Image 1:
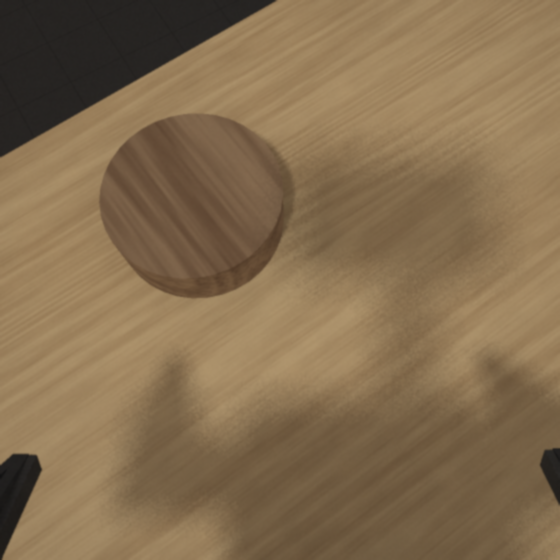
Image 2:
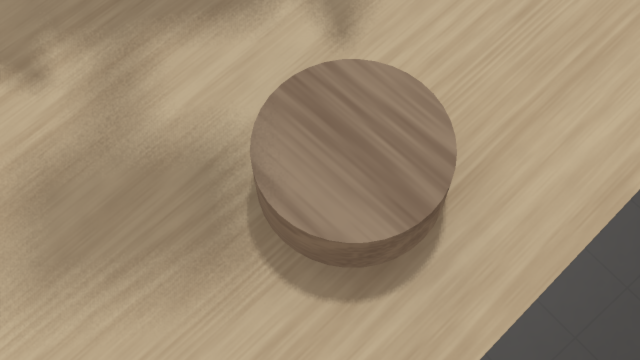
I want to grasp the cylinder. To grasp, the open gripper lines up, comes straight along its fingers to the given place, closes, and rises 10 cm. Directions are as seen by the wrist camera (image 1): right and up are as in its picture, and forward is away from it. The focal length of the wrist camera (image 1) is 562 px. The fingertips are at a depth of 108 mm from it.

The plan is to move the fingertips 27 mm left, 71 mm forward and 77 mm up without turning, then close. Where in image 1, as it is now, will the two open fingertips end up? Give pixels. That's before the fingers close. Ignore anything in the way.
[50, 147] and [350, 142]

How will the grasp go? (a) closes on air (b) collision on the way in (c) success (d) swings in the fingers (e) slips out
a
